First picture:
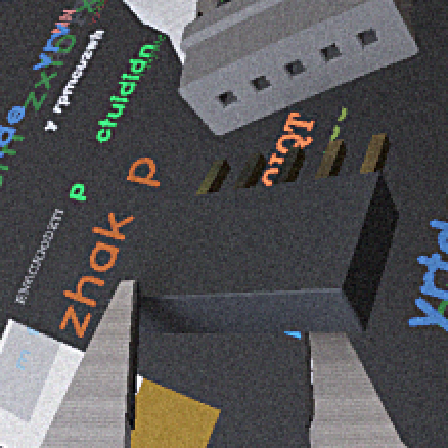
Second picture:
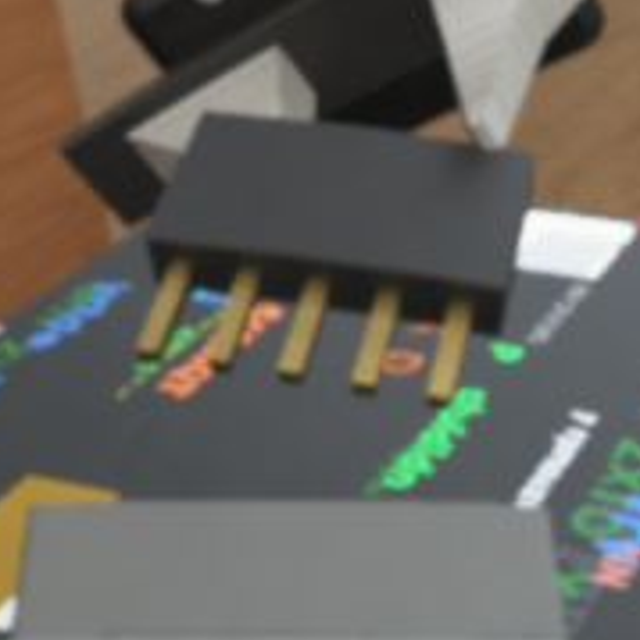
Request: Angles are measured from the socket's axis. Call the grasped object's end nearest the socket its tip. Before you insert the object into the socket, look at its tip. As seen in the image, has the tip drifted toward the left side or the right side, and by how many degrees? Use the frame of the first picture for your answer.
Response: The right side, 17.2 degrees

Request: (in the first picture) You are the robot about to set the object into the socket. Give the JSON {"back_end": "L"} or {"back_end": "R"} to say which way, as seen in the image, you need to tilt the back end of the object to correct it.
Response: {"back_end": "R"}

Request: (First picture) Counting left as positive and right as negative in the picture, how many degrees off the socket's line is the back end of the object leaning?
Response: 17.2°

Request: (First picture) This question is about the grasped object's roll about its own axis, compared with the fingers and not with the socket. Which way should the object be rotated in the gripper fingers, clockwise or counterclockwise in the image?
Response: Clockwise

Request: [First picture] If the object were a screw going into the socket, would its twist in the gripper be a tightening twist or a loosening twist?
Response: It would be a loosening twist of 29.8 degrees.

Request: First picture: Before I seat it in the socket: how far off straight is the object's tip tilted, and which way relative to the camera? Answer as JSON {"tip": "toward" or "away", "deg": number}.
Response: {"tip": "away", "deg": 1.6}

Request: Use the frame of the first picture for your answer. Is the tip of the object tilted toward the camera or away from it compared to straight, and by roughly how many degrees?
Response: Away from the camera, 1.6°

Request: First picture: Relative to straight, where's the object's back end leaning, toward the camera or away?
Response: It's leaning toward the camera.

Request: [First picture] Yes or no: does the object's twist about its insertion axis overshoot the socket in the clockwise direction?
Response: Yes

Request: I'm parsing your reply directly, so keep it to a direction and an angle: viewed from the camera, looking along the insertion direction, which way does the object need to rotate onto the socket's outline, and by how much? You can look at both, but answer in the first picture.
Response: counterclockwise 3.7°

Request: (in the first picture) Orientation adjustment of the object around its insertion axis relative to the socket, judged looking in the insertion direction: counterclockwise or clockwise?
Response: counterclockwise
